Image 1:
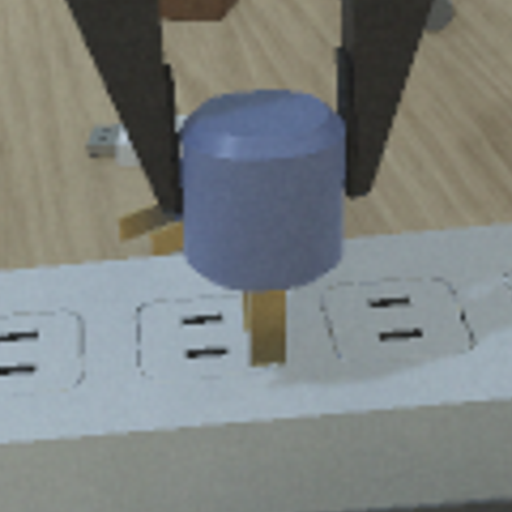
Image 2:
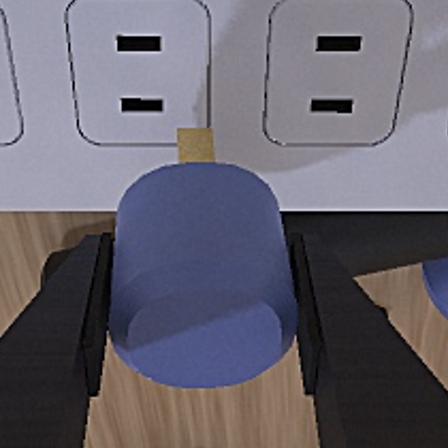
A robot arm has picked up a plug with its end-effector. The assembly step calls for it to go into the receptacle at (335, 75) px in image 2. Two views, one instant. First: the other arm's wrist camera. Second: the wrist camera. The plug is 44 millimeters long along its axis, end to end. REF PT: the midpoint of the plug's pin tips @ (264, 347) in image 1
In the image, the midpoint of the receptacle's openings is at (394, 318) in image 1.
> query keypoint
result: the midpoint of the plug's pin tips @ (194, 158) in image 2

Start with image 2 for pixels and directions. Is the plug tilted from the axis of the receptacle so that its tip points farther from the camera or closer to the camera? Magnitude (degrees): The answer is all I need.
0°
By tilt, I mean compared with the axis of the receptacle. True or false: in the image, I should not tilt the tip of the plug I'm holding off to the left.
True
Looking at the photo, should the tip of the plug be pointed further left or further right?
It should be pointed further right.
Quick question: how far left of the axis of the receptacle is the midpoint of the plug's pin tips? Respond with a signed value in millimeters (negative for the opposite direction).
27
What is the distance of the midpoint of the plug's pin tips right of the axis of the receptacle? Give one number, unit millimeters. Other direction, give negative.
-27
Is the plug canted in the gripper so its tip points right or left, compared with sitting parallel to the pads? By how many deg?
left, 2°
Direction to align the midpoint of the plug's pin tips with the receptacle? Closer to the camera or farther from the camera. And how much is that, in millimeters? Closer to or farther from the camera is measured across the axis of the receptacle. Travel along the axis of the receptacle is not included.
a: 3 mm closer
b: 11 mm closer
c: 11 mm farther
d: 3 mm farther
b
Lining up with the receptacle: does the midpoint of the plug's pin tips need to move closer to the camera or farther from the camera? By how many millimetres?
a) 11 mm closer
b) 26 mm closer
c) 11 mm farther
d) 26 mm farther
a
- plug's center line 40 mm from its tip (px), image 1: (262, 135)
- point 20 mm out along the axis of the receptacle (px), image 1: (393, 219)
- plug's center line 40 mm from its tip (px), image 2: (203, 319)
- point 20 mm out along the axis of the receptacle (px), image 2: (352, 137)
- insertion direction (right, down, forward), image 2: [-0.01, -0.58, 0.81]
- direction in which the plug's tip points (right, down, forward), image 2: [-0.05, -0.58, 0.81]
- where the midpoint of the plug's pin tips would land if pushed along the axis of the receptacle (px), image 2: (194, 144)
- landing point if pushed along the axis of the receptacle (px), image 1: (265, 370)
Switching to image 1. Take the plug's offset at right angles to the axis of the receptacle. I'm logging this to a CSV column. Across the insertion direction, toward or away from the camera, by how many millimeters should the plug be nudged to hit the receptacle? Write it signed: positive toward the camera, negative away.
-18
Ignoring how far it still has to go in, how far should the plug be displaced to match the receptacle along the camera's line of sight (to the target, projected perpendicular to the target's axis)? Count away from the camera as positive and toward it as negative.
+18 mm
